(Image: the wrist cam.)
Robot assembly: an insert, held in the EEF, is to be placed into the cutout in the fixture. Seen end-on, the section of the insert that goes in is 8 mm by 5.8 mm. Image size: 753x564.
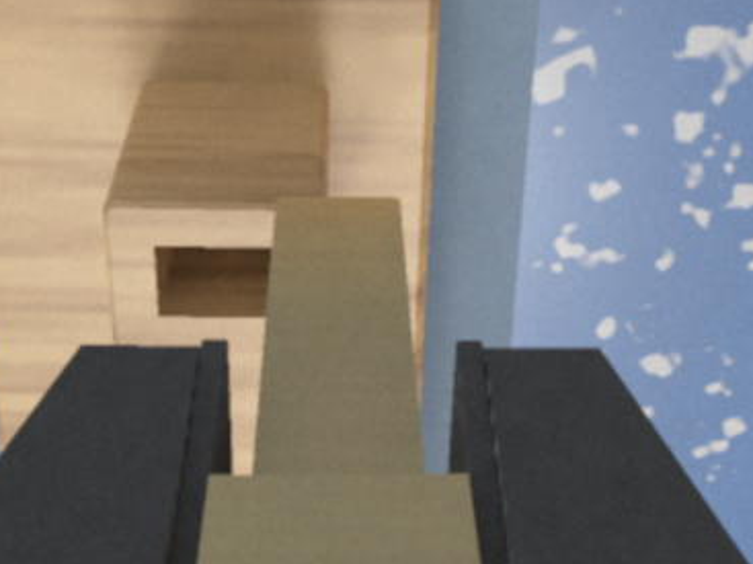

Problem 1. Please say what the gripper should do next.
Swing the insert's tail end 5° to the far side, pivoting on its leading end. Shift the insert 8.1 mm left and 9.4 mm to the far side. Then push it straight in.
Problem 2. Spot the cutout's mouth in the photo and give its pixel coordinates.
(214, 282)
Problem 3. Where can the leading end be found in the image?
(337, 236)
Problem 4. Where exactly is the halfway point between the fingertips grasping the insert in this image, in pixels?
(341, 438)
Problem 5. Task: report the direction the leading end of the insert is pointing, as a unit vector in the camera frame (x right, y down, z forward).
[-0.05, -0.40, 0.91]
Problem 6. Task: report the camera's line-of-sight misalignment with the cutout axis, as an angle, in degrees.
35
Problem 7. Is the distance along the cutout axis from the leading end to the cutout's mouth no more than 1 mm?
no
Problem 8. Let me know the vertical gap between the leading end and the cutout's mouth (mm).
6.7
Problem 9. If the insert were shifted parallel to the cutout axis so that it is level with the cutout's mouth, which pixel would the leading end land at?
(339, 184)
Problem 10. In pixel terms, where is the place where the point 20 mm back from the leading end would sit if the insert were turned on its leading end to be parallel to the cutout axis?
(329, 441)
